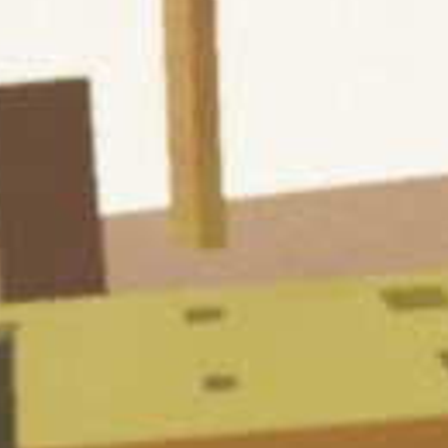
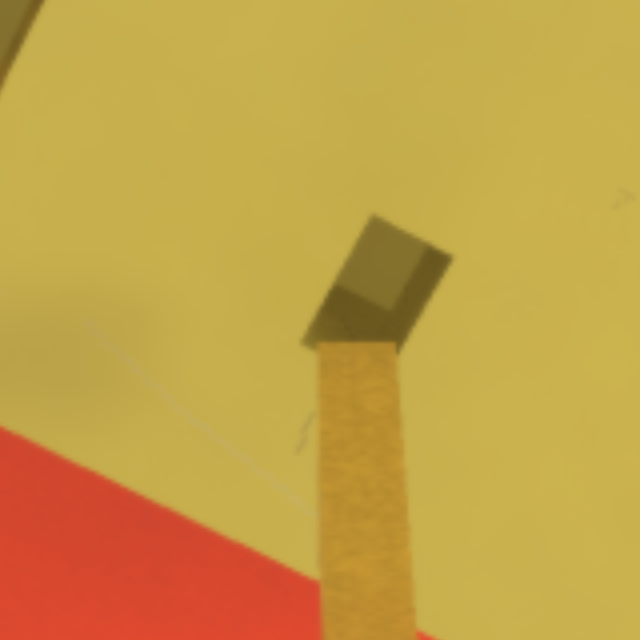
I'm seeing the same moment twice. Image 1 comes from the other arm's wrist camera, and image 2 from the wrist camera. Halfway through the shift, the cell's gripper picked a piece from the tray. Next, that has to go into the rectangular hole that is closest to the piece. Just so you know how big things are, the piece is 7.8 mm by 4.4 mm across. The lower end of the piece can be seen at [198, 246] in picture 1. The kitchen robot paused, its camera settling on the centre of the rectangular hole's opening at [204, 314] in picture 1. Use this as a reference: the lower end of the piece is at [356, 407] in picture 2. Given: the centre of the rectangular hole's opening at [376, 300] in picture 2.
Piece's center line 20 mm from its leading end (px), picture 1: [192, 99]
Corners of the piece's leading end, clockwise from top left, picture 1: [170, 244], [197, 240], [227, 247], [199, 252]
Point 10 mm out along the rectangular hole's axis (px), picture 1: [199, 242]
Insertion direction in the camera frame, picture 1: [0.04, 0.96, 0.26]
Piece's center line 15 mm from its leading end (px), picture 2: [360, 515]
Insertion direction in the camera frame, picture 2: [-0.01, -0.58, 0.82]
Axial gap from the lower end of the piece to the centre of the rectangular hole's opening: 8.9 mm
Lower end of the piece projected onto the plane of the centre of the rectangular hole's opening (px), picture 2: [351, 347]
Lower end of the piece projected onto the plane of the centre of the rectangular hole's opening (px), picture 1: [202, 309]
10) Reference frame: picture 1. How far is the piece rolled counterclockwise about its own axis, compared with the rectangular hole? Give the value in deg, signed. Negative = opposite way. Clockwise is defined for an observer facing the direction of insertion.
28.2
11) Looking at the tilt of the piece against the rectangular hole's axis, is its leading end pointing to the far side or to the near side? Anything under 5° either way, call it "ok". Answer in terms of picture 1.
ok
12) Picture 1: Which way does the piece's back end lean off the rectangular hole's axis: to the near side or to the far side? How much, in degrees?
0.4° to the near side
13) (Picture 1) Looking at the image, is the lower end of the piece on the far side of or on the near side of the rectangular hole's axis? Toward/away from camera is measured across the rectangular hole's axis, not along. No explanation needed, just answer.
Far side
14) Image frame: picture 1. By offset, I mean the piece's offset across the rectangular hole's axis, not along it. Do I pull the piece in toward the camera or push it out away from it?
Pull it in toward the camera, 3.2 mm.
